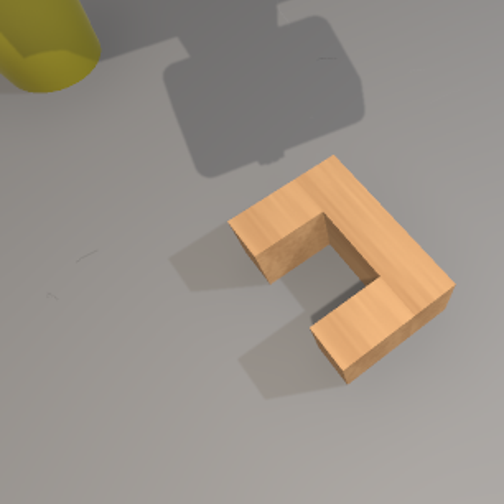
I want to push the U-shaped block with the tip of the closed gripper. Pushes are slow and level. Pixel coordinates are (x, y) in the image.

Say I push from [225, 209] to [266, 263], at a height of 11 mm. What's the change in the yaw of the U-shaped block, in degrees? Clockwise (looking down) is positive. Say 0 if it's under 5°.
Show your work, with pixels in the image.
In the image, it goes mostly down.
The center of mass is at [348, 261].
The push's line passes left of the center of mass.
Pushing down, left of the center of mass, turns it counterclockwise.
Answer: -15
